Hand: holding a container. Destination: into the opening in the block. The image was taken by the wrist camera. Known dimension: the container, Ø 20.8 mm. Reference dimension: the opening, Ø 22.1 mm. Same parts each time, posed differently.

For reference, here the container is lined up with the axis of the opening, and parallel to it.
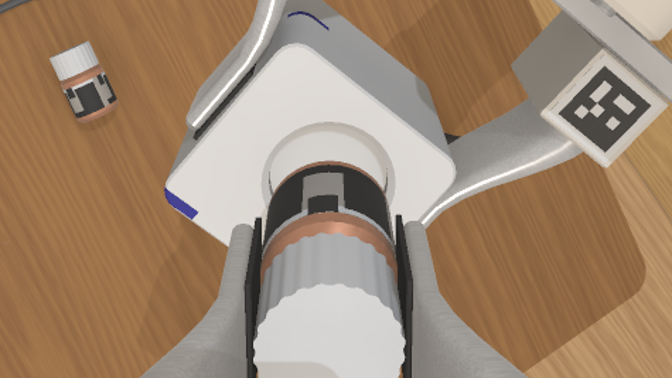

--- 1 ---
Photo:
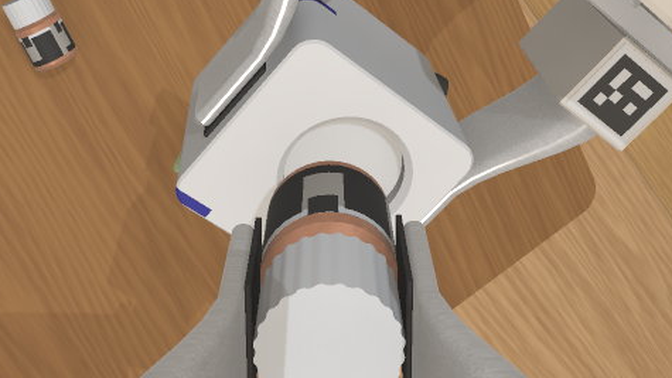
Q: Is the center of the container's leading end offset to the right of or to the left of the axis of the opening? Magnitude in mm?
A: 4 mm left
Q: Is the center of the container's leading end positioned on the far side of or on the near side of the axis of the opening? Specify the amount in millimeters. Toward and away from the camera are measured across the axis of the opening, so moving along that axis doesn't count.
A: 1 mm to the far side
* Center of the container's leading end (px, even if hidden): (328, 211)
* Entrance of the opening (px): (345, 177)

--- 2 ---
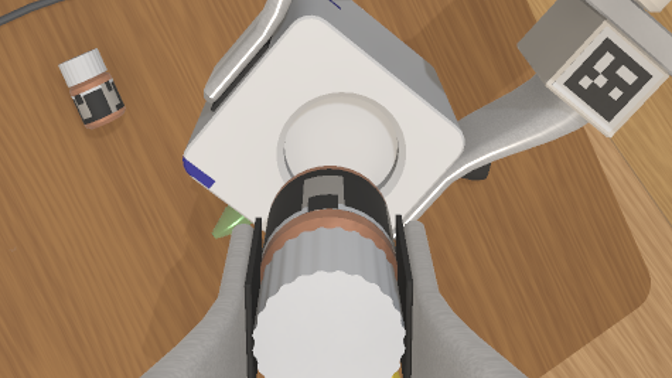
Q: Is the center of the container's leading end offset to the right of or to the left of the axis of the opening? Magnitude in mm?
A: 3 mm left
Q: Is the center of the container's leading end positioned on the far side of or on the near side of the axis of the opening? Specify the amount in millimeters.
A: 5 mm to the far side
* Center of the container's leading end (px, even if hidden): (329, 218)
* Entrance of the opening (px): (341, 154)

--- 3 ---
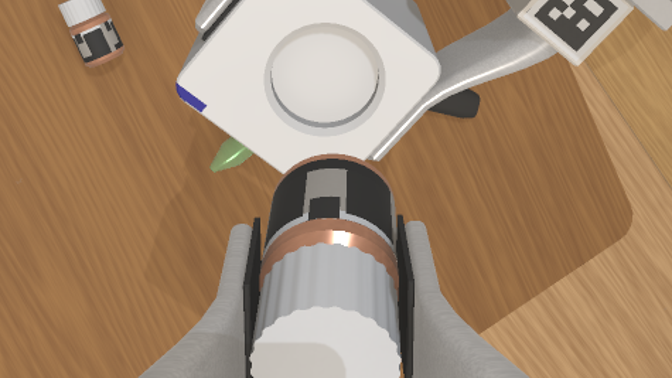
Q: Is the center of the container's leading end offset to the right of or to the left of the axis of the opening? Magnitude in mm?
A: 2 mm right
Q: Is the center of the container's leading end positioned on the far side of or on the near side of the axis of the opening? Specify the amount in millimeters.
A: 10 mm to the far side
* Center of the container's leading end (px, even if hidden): (333, 198)
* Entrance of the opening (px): (324, 80)

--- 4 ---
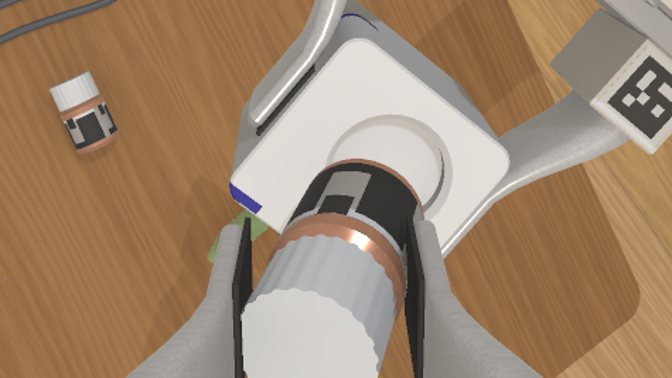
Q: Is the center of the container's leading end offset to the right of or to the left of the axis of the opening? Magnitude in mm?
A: 5 mm left
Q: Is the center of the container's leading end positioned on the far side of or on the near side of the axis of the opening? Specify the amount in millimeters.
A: 2 mm to the near side
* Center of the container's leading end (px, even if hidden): (366, 207)
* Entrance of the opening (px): (388, 176)

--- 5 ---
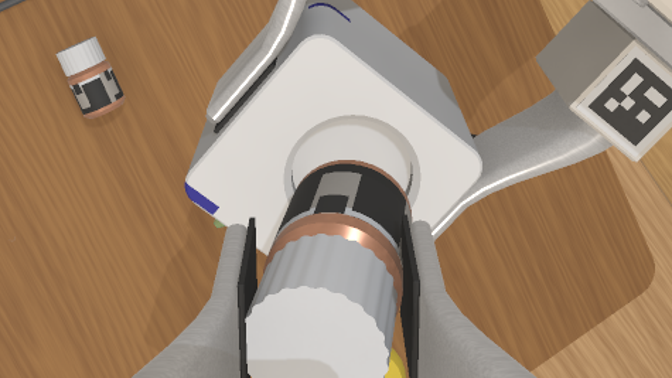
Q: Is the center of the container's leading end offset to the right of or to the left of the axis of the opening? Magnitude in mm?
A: 0 mm
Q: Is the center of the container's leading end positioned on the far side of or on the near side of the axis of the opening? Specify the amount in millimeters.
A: 2 mm to the far side
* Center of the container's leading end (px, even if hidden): (352, 209)
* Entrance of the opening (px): (352, 179)

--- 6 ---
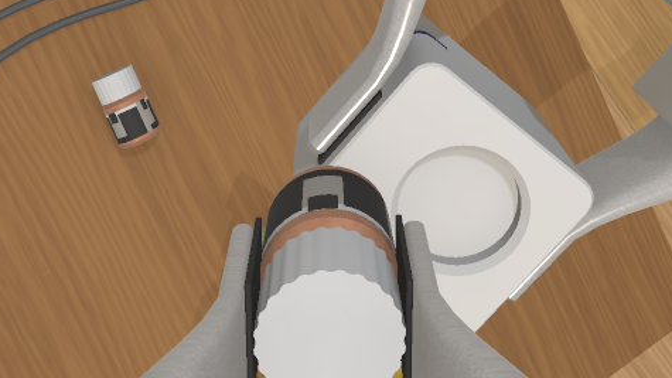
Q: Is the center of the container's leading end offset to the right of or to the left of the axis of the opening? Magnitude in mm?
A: 23 mm left
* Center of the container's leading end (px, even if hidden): (328, 218)
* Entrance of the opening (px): (460, 211)

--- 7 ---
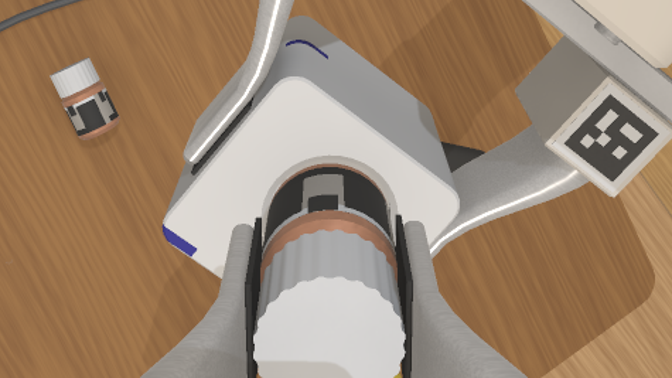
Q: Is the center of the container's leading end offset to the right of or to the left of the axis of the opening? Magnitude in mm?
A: 0 mm
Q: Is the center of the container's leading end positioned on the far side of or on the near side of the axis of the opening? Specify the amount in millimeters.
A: 4 mm to the near side
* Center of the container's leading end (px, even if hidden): (328, 215)
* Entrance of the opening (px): (329, 218)
